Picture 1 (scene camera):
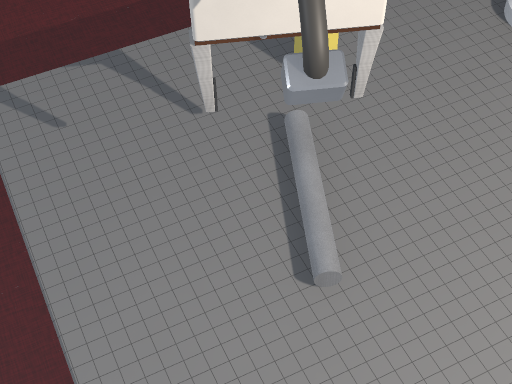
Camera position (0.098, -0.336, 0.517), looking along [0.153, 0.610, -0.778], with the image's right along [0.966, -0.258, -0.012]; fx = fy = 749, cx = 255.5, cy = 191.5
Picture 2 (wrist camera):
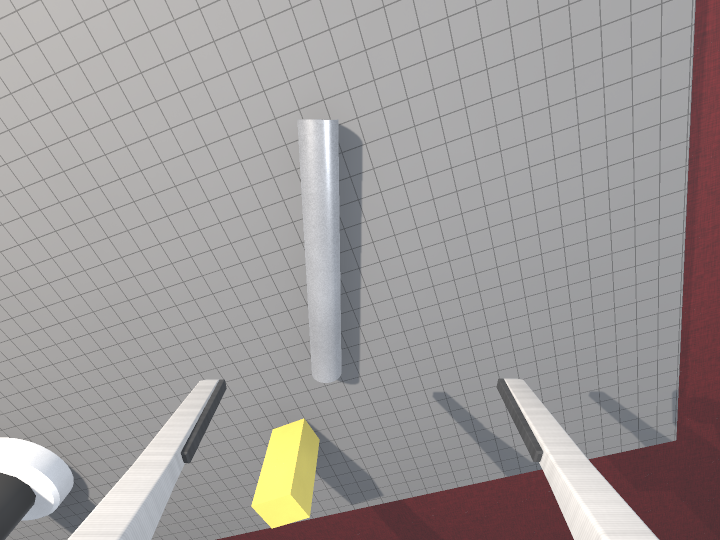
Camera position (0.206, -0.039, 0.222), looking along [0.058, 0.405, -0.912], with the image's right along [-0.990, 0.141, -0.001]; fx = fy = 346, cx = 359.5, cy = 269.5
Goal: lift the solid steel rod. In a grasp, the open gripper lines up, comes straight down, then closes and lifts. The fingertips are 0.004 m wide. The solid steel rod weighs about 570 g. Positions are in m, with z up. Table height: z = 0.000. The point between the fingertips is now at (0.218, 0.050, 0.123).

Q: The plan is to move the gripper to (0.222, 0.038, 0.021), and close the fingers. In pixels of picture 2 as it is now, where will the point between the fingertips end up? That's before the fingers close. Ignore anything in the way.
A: (352, 253)

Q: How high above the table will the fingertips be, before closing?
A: 0.021 m

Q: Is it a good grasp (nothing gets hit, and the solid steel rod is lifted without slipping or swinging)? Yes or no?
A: No
